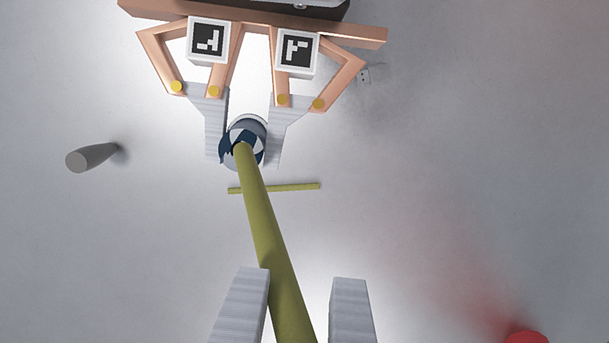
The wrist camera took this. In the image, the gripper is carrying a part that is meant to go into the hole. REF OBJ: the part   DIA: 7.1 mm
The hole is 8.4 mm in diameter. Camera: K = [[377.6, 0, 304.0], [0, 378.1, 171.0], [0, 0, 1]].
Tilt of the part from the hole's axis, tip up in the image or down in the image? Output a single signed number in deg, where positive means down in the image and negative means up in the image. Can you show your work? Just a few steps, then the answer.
Tip at (242, 150)
50 mm back along its center line: (265, 232)
If it were straight, that would be at (218, 197)
The difference has a component of 38.6 px down in the image
At about 3.79 px/mm, that's 38.6 / 3.79 = 10.2 mm
Its back end leans asin(10.2 / 50) = 12° that way, so its tip points up in the image
Final answer: -12

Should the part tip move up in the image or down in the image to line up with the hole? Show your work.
Tip at (242, 150), hole at (240, 151)
Gap along the axis ≈ 12.2 mm
Pushed straight in, it lands at (246, 144)
Its miss has a component of 7.0 px up in the image
Scale that way ≈ 2.47 px/mm
Offset = 7.0 / 2.47 = 2.8 mm
Final answer: down

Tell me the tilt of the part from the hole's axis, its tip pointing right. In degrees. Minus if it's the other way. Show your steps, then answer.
Tip at (242, 150)
50 mm back along its center line: (265, 232)
If it were straight, that would be at (218, 197)
The difference has a component of 44.7 px right
At about 4.09 px/mm, that's 44.7 / 4.09 = 10.9 mm
Its back end leans asin(10.9 / 50) = 13° that way, so its tip points left
Final answer: -13

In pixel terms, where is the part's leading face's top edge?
(242, 141)

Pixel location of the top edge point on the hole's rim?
(240, 140)

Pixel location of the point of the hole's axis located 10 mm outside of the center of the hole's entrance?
(237, 157)

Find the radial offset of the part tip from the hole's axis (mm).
3.7 mm
